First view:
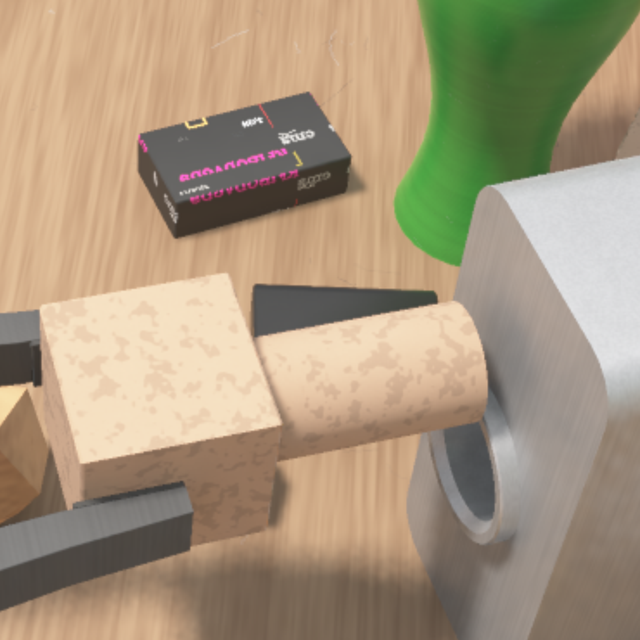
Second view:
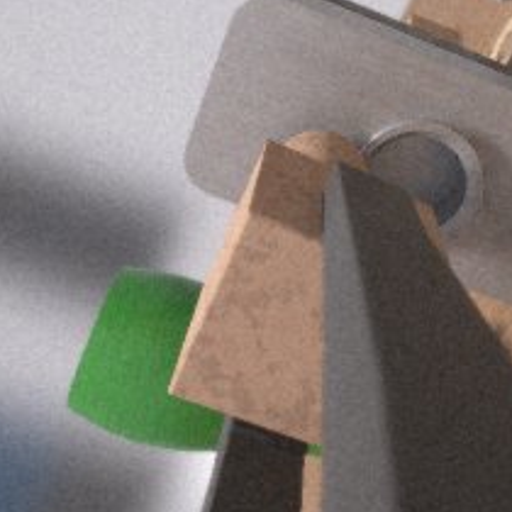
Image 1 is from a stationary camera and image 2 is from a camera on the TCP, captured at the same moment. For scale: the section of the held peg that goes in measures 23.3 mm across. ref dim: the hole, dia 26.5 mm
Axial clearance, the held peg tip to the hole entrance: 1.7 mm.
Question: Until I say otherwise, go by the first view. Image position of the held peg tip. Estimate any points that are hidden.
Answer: (463, 361)
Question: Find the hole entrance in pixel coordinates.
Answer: (461, 458)
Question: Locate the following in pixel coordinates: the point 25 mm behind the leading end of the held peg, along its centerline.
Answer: (337, 385)
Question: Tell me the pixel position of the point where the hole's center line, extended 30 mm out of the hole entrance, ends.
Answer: (319, 492)
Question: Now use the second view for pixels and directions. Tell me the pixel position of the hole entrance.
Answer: (416, 188)
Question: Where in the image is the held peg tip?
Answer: (319, 174)
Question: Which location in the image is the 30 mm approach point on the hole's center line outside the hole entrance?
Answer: (433, 232)
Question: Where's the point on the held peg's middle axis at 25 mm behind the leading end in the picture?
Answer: (317, 213)
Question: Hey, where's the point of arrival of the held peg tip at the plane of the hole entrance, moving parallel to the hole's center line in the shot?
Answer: (319, 172)
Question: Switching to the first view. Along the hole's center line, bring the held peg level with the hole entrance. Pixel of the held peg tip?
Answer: (471, 359)
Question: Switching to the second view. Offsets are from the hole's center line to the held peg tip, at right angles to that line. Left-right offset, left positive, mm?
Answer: 23.7 mm
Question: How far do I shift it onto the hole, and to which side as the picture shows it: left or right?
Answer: 23.7 mm to the right
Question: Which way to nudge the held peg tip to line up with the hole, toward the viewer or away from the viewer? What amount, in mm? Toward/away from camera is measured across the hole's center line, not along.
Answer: 9.0 mm away
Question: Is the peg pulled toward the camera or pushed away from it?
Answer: pulled
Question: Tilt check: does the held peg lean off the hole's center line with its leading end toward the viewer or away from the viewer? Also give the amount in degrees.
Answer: 2° toward
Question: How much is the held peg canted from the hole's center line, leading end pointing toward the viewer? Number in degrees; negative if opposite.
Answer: 2
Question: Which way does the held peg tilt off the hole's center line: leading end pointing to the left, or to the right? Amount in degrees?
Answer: 1° right
